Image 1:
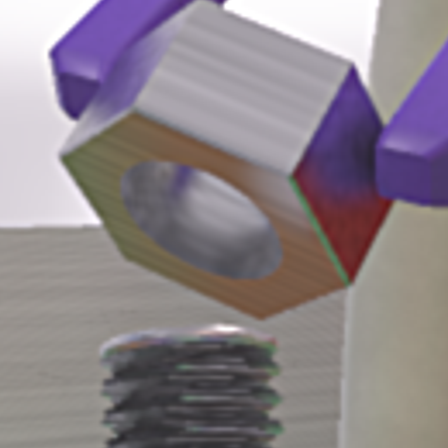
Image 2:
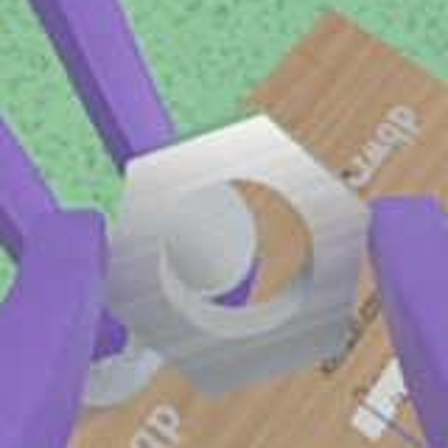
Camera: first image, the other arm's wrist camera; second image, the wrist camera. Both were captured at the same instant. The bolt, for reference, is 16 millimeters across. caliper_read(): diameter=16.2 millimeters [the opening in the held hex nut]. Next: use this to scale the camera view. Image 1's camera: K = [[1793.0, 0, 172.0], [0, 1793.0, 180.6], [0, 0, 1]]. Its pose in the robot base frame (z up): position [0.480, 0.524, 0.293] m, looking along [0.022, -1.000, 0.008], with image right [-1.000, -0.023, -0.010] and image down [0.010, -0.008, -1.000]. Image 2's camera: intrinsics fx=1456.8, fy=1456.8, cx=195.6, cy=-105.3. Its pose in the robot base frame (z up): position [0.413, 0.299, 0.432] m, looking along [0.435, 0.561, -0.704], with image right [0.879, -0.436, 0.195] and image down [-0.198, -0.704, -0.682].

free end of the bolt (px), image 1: (189, 343)
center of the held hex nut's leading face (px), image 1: (200, 221)
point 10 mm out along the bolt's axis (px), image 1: (184, 231)
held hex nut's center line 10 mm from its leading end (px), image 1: (247, 140)
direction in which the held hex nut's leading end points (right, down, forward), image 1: [-0.44, 0.74, -0.50]
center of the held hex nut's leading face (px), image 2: (235, 234)
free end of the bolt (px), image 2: (199, 231)
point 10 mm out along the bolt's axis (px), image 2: (228, 206)
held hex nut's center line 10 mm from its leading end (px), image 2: (235, 251)
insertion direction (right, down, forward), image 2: [-0.33, 0.47, 0.82]
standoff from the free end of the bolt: 11.7 mm
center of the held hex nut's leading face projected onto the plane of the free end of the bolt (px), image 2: (200, 262)
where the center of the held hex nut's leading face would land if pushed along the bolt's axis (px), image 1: (205, 350)
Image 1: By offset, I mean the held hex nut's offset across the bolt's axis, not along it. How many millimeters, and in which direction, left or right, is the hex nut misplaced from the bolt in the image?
1.4 mm, right
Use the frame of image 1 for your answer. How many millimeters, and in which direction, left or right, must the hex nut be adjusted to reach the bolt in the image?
1.4 mm, left
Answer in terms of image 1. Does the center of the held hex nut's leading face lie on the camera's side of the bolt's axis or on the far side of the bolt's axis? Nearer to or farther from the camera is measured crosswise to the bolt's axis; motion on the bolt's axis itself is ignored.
far side
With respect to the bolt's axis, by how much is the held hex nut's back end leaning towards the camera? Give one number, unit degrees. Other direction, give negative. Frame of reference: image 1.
-19
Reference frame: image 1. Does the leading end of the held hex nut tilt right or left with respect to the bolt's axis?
left
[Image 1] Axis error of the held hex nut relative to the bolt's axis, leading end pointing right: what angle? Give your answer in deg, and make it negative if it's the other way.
-28
